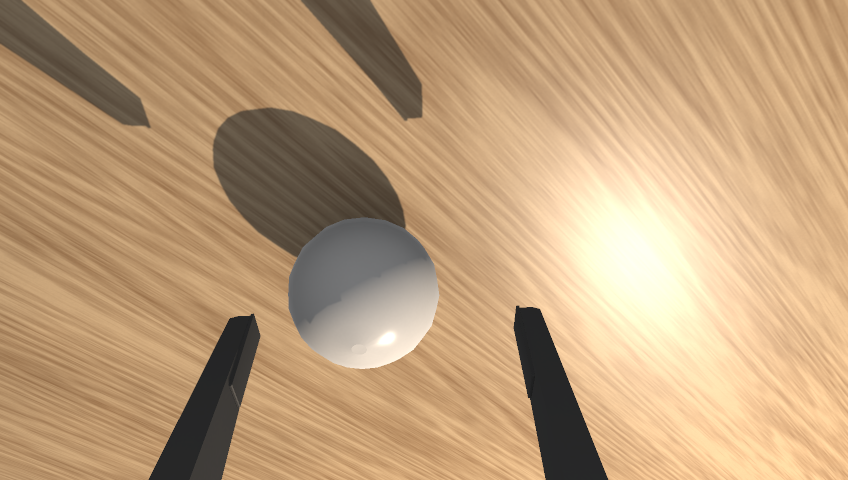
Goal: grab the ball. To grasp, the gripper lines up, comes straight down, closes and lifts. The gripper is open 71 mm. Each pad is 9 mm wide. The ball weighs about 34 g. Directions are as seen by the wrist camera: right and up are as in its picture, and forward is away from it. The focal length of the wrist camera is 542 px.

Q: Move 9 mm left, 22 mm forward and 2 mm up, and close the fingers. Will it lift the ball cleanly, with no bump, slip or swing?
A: Yes.
